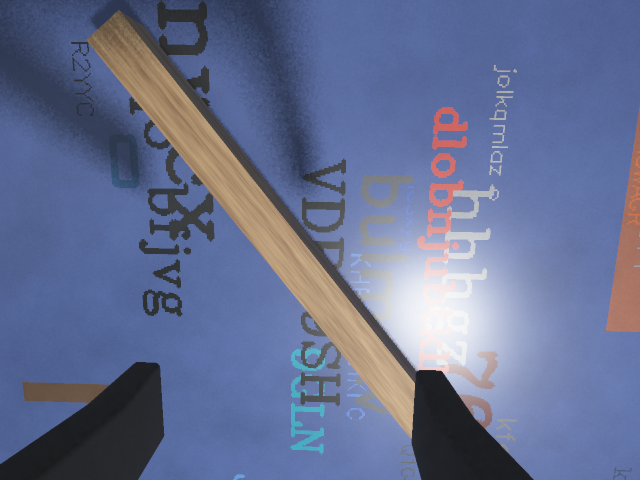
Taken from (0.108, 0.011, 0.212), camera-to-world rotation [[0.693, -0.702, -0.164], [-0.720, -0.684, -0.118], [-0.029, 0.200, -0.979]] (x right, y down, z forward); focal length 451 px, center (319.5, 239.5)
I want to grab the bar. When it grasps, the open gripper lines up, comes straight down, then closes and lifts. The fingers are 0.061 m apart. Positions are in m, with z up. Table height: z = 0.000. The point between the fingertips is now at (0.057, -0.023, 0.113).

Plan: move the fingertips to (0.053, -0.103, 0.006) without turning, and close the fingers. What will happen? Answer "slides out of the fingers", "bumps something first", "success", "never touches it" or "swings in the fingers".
success

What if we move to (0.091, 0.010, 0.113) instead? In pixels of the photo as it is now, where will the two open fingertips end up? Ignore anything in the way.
(149, 207) and (424, 212)

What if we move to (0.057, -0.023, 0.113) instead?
(162, 401) and (413, 409)
